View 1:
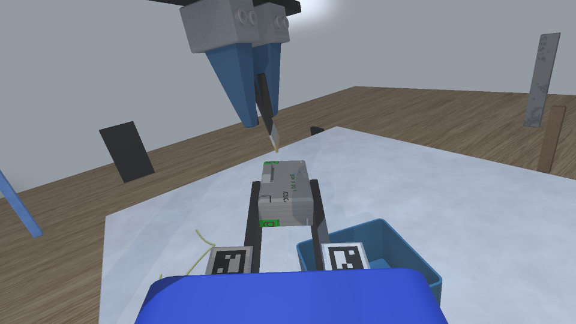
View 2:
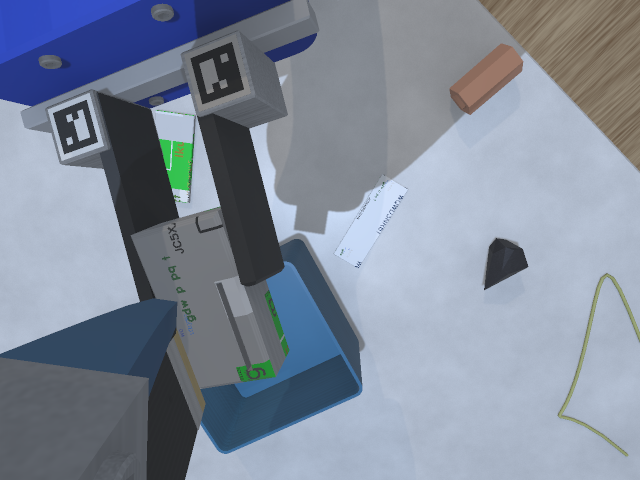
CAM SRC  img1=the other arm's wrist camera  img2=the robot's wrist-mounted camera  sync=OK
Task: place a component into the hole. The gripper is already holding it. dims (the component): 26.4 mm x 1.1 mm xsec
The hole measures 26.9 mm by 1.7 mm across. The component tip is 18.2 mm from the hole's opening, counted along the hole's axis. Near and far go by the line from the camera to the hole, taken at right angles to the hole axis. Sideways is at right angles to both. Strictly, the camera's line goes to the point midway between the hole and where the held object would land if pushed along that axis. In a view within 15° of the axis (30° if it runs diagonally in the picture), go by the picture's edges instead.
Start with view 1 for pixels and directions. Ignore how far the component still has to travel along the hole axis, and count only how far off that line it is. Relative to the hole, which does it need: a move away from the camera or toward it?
away
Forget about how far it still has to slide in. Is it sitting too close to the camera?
Yes
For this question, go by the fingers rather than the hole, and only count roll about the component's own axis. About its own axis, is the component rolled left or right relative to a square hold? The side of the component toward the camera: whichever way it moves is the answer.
Right
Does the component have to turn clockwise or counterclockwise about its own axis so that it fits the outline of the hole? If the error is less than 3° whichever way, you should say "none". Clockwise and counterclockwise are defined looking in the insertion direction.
none
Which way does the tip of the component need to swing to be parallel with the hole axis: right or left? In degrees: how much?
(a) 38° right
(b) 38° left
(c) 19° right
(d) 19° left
d
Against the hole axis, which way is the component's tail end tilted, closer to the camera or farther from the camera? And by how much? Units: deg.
2° farther
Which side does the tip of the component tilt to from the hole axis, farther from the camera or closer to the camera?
Closer
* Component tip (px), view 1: (278, 144)
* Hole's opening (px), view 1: (272, 171)
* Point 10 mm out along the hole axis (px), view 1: (271, 156)
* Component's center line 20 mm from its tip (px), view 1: (264, 111)
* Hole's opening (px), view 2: (234, 328)
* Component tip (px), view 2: (184, 356)
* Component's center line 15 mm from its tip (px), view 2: (170, 391)
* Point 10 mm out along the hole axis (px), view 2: (219, 346)
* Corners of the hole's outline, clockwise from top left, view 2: (215, 284), (220, 283), (252, 370), (247, 371)
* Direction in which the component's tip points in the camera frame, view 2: [-0.12, -0.19, 0.97]
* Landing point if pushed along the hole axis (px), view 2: (218, 321)
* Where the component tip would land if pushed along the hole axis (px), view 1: (279, 173)
